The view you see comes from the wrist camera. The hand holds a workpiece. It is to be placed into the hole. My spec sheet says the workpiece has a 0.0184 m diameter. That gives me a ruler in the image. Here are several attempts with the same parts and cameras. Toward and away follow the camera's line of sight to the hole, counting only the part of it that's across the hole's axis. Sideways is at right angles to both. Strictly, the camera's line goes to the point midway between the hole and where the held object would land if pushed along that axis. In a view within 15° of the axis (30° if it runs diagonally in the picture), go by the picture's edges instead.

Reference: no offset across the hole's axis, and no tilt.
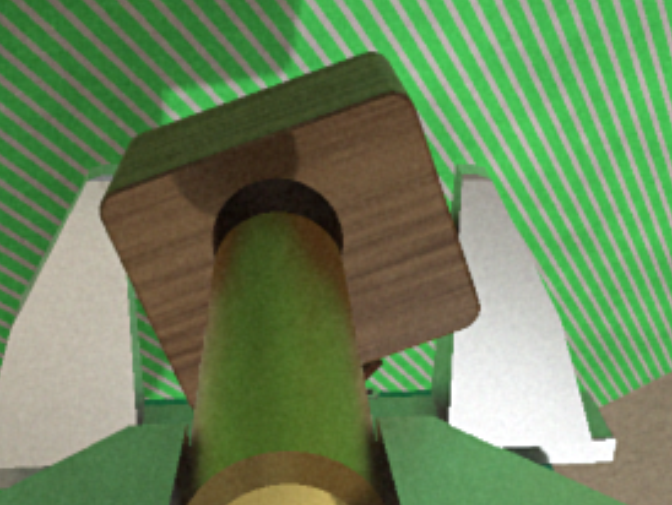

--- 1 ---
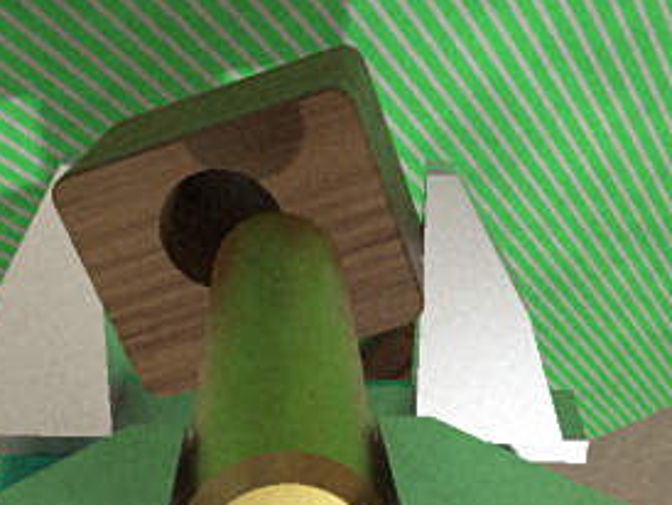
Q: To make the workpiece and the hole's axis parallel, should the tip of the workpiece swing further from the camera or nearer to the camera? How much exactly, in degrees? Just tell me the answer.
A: nearer, 3°

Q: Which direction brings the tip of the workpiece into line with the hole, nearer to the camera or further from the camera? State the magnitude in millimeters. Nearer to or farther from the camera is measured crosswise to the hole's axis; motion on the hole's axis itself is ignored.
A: further, 4 mm

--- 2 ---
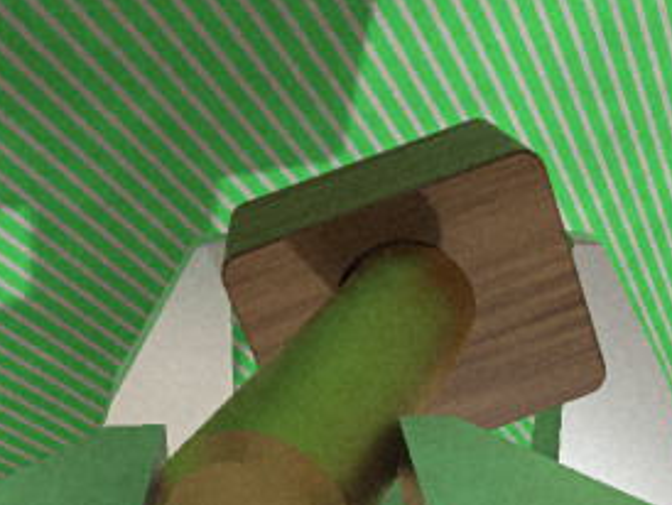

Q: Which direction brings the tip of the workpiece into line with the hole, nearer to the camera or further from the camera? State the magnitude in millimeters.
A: further, 1 mm
